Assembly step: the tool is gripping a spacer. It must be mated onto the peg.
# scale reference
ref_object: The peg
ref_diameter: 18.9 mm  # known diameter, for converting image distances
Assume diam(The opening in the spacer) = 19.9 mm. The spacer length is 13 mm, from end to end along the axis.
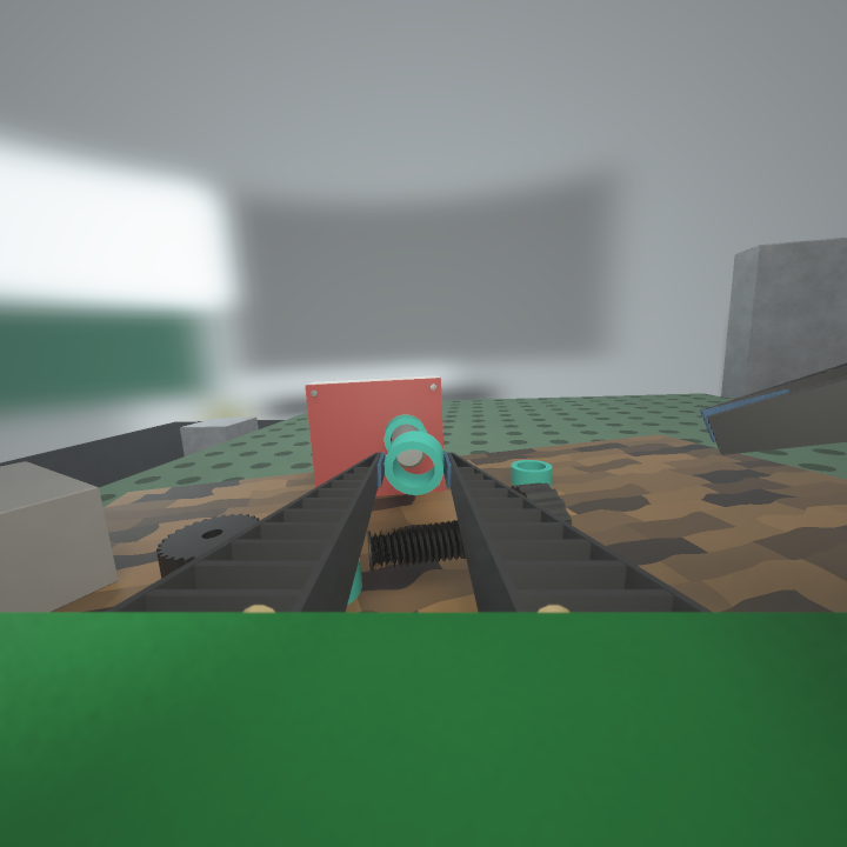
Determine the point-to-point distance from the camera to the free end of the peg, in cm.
19.8 cm
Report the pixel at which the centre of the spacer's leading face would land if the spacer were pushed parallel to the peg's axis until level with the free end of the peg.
(413, 447)
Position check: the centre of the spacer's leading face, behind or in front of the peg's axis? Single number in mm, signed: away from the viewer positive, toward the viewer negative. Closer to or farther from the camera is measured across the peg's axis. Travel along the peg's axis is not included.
-2.2
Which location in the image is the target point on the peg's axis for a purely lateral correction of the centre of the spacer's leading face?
(411, 462)
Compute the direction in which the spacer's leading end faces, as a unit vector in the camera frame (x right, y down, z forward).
[0.10, -0.33, 0.94]
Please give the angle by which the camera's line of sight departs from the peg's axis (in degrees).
16
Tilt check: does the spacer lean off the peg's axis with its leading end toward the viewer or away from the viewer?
Toward
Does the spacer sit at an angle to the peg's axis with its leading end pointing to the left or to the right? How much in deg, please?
12° right
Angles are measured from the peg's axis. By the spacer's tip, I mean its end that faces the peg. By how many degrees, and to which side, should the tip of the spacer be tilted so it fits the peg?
12° to the left
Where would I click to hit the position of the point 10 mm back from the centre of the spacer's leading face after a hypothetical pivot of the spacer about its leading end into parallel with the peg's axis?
(418, 462)
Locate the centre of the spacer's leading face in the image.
(416, 456)
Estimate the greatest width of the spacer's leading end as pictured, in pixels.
56
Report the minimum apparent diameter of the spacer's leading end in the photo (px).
50
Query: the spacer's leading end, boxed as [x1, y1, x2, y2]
[389, 430, 444, 481]
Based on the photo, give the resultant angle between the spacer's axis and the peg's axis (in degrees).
14
